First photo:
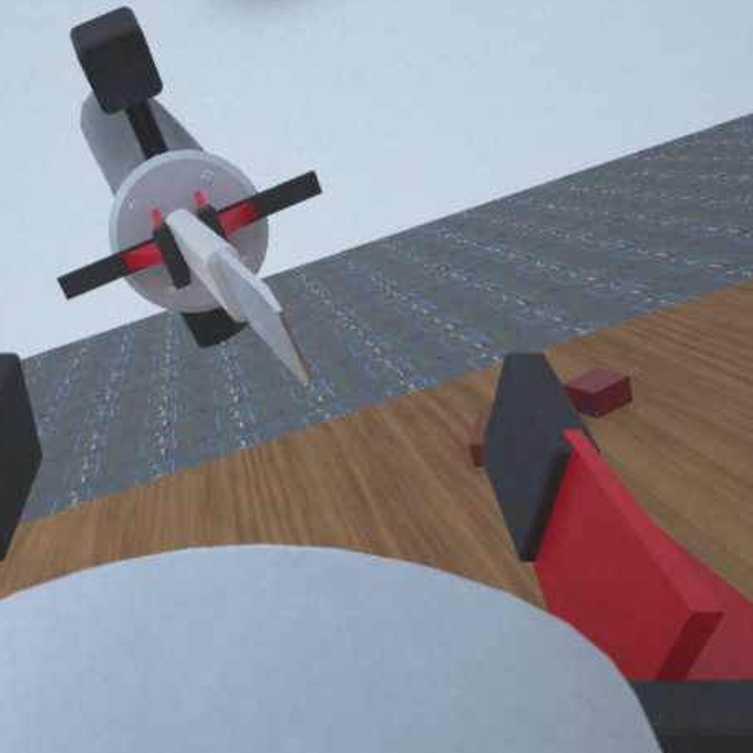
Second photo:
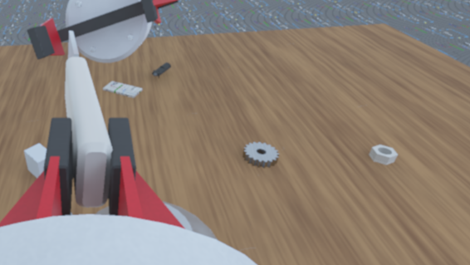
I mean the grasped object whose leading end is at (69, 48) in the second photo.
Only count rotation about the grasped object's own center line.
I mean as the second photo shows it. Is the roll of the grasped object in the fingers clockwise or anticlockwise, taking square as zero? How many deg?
Clockwise, 4°
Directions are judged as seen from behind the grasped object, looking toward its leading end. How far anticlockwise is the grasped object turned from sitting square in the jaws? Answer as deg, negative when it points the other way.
-4
